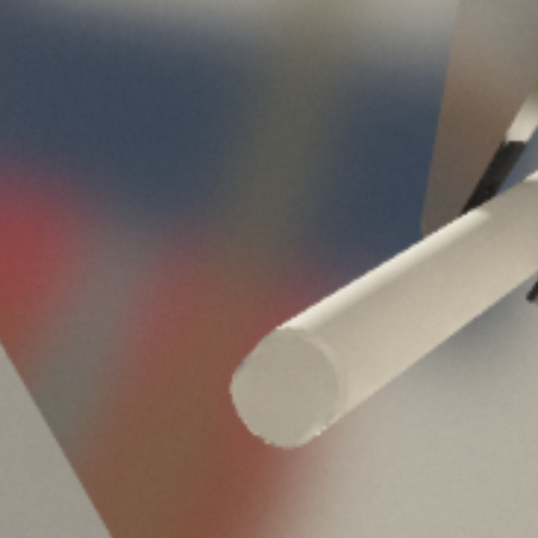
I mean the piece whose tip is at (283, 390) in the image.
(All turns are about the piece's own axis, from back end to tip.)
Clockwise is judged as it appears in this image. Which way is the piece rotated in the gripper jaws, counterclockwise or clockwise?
Clockwise
